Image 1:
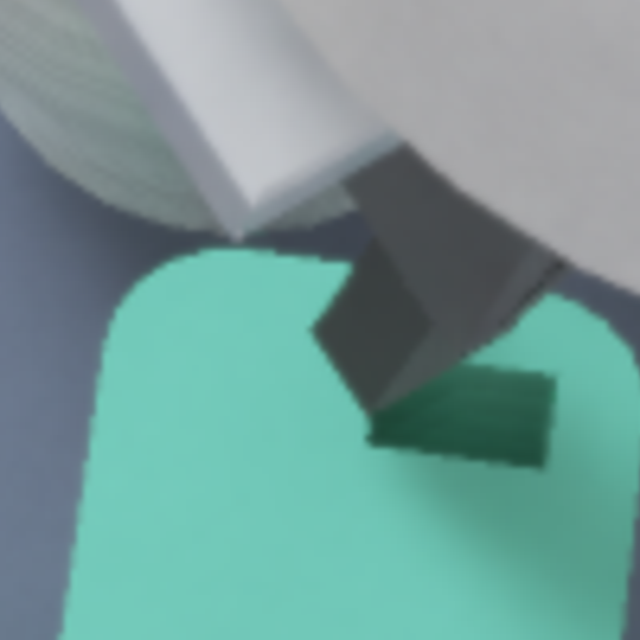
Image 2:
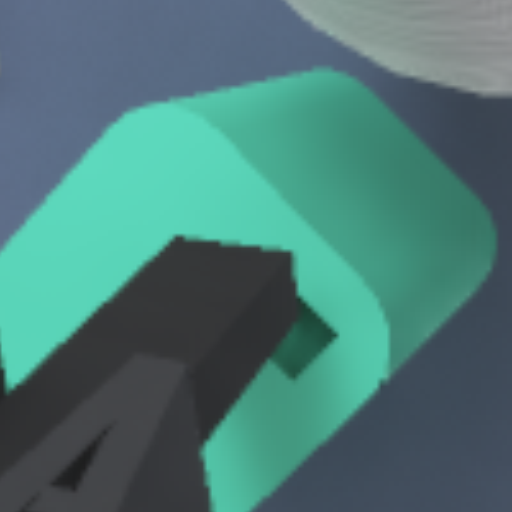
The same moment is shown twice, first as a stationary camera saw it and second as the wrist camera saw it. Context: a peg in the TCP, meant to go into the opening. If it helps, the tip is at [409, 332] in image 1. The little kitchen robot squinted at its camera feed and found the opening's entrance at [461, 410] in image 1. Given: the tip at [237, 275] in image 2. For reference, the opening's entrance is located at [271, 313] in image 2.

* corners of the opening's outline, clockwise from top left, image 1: [377, 349], [558, 374], [547, 470], [364, 445]
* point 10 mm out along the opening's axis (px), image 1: [477, 334]
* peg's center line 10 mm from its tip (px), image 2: [192, 326]
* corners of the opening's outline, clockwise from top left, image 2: [249, 244], [339, 335], [293, 381], [205, 291]
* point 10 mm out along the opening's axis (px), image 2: [228, 341]
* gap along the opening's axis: 5 mm
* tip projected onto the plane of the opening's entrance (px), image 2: [257, 265]
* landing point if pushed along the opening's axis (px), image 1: [403, 366]
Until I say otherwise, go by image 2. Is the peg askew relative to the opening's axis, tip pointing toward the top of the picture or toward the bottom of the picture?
up
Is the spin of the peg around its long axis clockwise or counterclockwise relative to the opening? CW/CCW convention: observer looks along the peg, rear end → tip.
counterclockwise
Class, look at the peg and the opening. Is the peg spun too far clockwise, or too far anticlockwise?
anticlockwise
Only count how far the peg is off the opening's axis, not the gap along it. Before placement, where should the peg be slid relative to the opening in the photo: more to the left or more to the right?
It should be slid more to the right.
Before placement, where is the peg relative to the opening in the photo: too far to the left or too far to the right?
It's too far to the left.
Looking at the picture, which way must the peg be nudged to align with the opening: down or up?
Down
